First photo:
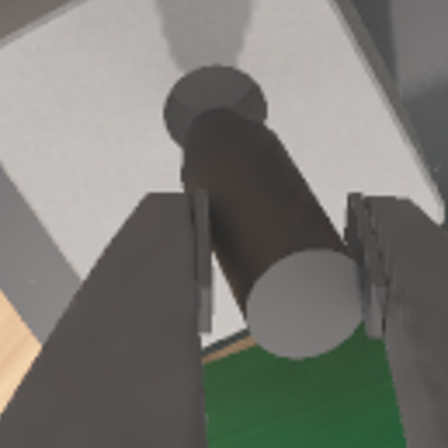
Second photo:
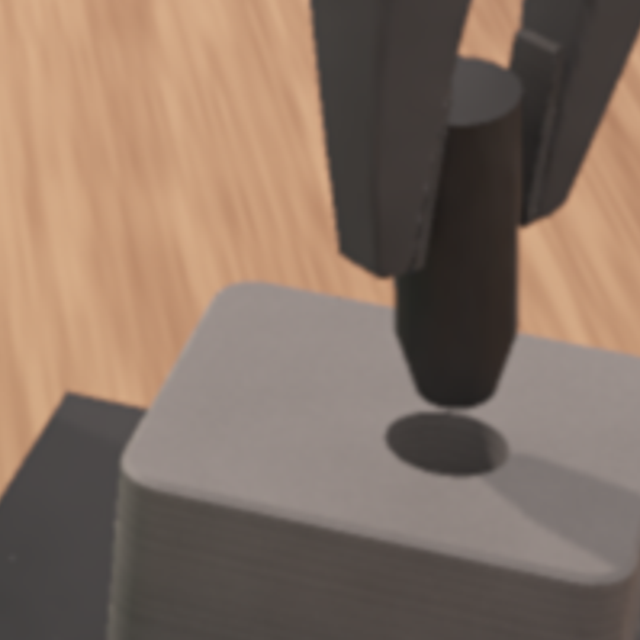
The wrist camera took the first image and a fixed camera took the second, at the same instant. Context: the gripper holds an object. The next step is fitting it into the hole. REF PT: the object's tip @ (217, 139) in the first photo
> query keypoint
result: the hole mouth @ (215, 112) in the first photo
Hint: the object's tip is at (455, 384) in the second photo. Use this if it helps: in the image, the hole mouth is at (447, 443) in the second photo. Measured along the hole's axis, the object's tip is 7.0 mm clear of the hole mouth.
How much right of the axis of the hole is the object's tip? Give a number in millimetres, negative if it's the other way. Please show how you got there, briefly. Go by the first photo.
Leading end at (217, 139), hole at (215, 112)
Gap along the axis ≈ 7.0 mm
Pushed straight in, it lands at (214, 112)
Its miss has a component of 1.1 px left
Scale that way ≈ 8.07 px/mm
Offset = 1.1 / 8.07 = 0.1 mm
Answer: -0.1
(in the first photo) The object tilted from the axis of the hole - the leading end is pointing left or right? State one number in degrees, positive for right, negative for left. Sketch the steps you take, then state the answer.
Leading end at (217, 139)
30 mm back along its center line: (290, 272)
If it were straight, that would be at (236, 277)
The difference has a component of 54.3 px right
At about 9.91 px/mm, that's 54.3 / 9.91 = 5.5 mm
Its back end leans asin(5.5 / 30) = 11° that way, so its leading end points left
Answer: -11
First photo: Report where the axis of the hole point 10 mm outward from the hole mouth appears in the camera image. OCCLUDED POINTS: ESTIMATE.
(220, 151)
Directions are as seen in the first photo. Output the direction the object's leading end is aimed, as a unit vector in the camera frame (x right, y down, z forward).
[-0.18, -0.45, 0.87]
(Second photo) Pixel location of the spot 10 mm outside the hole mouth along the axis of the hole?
(458, 359)
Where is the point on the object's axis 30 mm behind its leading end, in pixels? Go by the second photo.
(455, 141)
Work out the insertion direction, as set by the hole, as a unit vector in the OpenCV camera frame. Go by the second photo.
[-0.04, 0.90, 0.43]
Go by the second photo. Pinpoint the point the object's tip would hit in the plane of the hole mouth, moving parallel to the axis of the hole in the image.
(448, 443)
